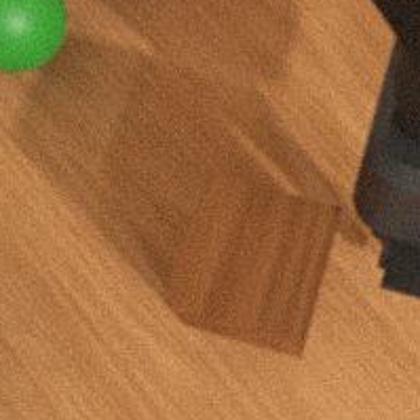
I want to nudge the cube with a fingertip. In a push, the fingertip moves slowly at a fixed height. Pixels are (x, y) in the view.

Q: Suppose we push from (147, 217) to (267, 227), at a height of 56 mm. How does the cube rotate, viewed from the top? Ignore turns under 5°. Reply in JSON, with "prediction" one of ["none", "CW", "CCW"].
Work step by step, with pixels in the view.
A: In the view, it goes mostly right.
The center of mass is at (257, 271). Projected to the push's height, it's at (255, 258).
The push's line passes above the center of mass.
Pushing right, above the center of mass, turns it clockwise.
Answer: {"prediction": "CW"}
